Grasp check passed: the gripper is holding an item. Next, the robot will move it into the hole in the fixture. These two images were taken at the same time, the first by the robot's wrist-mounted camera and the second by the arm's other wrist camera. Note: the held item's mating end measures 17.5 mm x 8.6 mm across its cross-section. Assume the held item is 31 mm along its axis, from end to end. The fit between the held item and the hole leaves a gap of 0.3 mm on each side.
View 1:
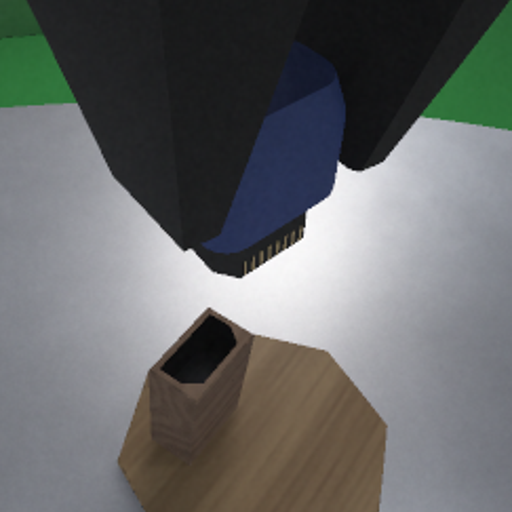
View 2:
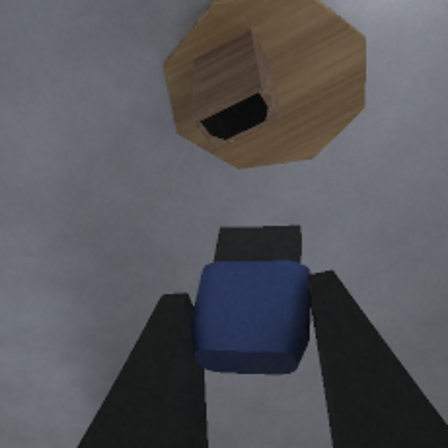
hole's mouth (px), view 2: (237, 119)

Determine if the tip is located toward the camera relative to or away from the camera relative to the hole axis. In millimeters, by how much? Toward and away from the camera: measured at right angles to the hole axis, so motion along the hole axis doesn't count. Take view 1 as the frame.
3 mm toward

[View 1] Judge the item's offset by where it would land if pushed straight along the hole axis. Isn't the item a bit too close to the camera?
Yes
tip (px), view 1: (254, 240)
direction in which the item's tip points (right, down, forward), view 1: [0.13, 0.44, 0.89]

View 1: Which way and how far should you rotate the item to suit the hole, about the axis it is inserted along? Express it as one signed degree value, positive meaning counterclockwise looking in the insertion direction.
+19.0°

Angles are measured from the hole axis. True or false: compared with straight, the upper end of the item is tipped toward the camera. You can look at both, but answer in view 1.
True
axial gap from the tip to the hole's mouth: 38 mm
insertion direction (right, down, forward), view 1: [0.00, 0.57, 0.82]
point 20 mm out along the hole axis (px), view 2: (242, 166)

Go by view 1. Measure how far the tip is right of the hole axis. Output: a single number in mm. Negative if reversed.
+6
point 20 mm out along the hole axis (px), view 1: (209, 291)
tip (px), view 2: (262, 237)
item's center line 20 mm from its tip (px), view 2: (252, 315)
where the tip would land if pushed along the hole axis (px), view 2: (249, 136)
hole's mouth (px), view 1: (203, 351)
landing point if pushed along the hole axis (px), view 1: (230, 369)

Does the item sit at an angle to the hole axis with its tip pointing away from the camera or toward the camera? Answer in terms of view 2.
toward

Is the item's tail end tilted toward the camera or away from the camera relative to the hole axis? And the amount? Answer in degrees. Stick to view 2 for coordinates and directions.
3.7 deg away
